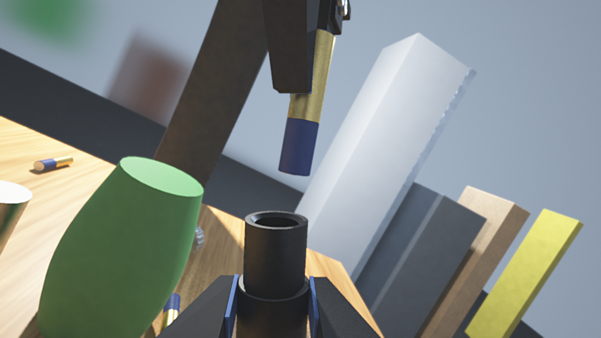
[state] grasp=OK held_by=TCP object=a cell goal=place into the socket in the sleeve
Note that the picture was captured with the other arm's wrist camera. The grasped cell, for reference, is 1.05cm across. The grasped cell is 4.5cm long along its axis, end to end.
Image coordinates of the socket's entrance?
(276, 219)
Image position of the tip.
(293, 173)
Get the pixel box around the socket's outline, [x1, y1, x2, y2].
[254, 213, 298, 225]
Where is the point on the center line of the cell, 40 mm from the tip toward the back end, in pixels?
(316, 47)
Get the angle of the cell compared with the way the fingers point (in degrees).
7°
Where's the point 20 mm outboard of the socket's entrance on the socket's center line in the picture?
(280, 150)
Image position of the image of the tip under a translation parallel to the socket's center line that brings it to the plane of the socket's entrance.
(291, 210)
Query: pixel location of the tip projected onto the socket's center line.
(278, 177)
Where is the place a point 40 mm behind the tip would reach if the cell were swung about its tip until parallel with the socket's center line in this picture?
(300, 44)
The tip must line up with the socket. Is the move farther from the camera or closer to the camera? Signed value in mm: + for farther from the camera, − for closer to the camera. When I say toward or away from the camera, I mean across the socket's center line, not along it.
-10.4
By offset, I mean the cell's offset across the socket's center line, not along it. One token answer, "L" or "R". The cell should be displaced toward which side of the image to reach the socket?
L
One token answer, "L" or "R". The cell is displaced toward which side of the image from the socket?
R
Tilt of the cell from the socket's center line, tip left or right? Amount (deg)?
Left, 7°
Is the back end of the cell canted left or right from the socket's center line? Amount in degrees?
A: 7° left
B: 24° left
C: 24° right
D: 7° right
D
